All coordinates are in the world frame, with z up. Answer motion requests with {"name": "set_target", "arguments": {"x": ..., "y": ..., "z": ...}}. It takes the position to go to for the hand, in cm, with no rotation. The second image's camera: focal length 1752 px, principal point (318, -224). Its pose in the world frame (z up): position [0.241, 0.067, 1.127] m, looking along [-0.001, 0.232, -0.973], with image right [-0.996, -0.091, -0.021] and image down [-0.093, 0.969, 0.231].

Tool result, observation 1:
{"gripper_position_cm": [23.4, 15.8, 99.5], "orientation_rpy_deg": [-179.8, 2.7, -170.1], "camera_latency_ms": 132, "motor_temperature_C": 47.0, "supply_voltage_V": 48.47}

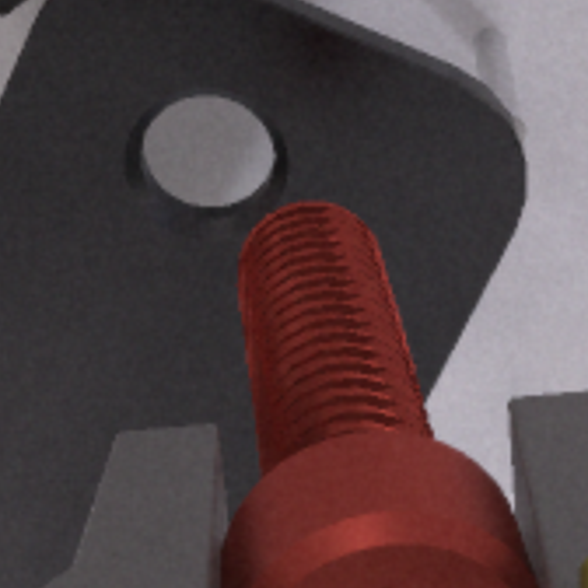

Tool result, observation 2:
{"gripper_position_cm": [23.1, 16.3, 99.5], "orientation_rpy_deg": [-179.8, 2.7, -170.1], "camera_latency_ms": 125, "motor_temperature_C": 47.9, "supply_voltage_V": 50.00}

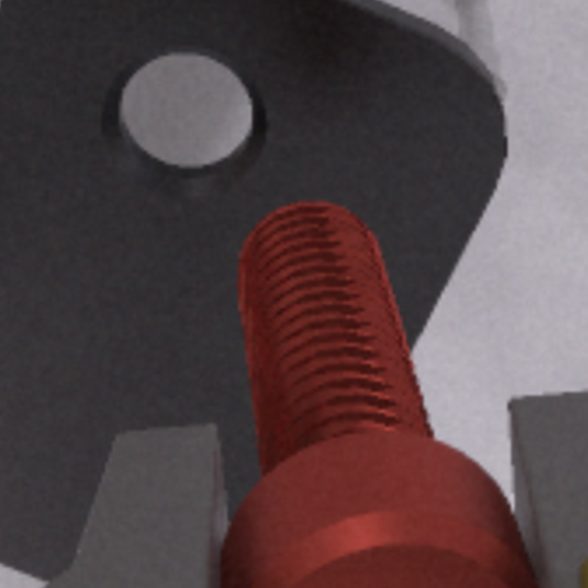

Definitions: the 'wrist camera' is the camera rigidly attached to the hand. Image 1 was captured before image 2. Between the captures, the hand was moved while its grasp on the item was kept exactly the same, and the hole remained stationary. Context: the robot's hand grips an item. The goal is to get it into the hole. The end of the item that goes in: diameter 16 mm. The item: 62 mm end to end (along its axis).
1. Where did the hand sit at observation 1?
[23.4, 15.8, 99.5]
